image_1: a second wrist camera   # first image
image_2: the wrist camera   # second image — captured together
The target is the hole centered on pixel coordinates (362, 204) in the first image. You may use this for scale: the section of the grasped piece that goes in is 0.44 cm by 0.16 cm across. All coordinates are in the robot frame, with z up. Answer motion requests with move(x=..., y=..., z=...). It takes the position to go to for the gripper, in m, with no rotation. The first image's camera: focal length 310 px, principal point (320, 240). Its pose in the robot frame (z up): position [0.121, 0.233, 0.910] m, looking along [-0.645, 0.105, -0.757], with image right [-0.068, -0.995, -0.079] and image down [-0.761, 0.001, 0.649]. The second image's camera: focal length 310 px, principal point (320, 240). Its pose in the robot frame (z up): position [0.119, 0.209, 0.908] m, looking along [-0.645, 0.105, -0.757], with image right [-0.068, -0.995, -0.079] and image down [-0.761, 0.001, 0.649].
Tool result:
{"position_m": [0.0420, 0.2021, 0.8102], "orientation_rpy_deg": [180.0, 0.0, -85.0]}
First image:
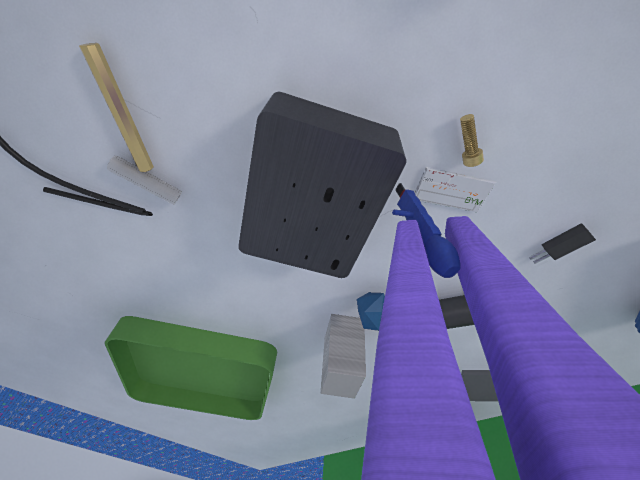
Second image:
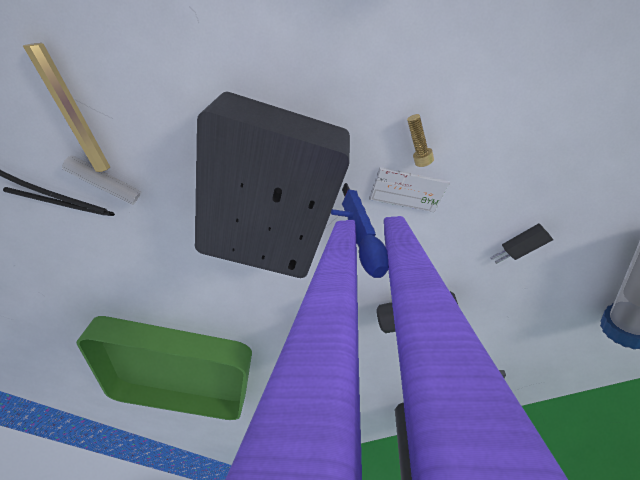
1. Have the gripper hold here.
move(x=0.0420, y=0.2021, z=0.8102)
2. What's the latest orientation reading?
[180.0, 0.0, -85.0]
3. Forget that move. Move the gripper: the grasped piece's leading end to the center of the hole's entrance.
move(x=0.0322, y=0.2181, z=0.8098)
